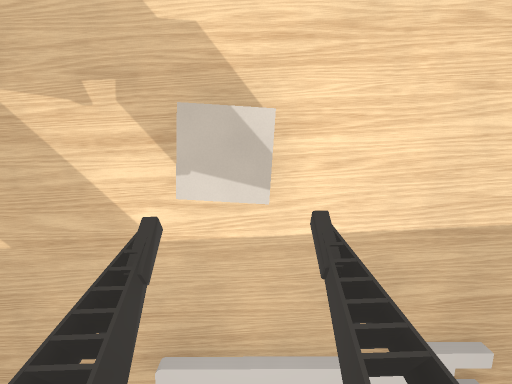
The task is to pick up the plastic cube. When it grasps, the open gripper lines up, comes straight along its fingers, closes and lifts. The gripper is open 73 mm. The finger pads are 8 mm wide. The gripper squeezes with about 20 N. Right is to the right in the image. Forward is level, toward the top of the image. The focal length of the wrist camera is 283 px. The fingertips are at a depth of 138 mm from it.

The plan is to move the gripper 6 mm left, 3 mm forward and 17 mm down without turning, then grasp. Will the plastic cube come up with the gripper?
No.

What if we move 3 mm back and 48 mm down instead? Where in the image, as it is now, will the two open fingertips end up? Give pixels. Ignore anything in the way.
[184, 206] and [296, 202]

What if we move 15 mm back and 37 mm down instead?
[181, 228] and [298, 224]

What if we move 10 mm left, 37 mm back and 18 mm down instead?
[157, 275] and [285, 271]

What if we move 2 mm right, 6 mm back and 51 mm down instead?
[189, 209] and [299, 205]
